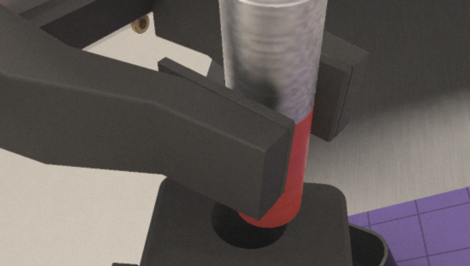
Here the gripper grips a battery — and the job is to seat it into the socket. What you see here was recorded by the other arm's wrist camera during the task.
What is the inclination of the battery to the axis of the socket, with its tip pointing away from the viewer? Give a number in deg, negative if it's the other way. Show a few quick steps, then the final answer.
If it were straight, the battery would be seen about 40° from end-on
It's seen about 35° from end-on
Its back end leans 40 - 35 = 5° toward the viewer, so its tip points away from the viewer
Final answer: 5
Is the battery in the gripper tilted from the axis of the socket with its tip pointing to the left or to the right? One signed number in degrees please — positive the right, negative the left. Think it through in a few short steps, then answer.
Tip at [267, 200]
30 mm back along its center line: [270, 93]
If it were straight, that would be at [280, 83]
The difference has a component of 9.7 px to the left
At about 6.12 px/mm, that's 9.7 / 6.12 = 1.6 mm
Its back end leans asin(1.6 / 30) = 3° that way, so its tip points to the right
Final answer: 3
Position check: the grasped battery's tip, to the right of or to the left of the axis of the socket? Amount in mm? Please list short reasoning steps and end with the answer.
Tip at [267, 200], socket at [249, 216]
Gap along the axis ≈ 4.7 mm
Pushed straight in, it lands at [266, 214]
Its miss has a component of 16.2 px to the right
Scale that way ≈ 4.49 px/mm
Offset = 16.2 / 4.49 = 3.6 mm
Final answer: 3.6 mm right
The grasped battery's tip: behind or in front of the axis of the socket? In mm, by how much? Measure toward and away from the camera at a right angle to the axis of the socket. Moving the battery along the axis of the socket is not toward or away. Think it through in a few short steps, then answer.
Tip at [267, 200], socket at [249, 216]
Gap along the axis ≈ 4.7 mm
Pushed straight in, it lands at [266, 214]
Its miss has a component of 4.4 px away from the viewer
Scale that way ≈ 3.52 px/mm
Offset = 4.4 / 3.52 = 1.2 mm
Final answer: 1.2 mm behind
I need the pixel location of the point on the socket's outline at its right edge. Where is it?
[287, 220]
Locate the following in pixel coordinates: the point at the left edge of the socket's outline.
[211, 213]
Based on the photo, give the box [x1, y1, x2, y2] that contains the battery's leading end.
[234, 174, 300, 228]
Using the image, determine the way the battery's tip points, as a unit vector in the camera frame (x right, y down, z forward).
[0.00, 0.57, 0.82]
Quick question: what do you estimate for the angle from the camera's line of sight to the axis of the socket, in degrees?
38
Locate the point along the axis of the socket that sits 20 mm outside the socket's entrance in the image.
[254, 151]
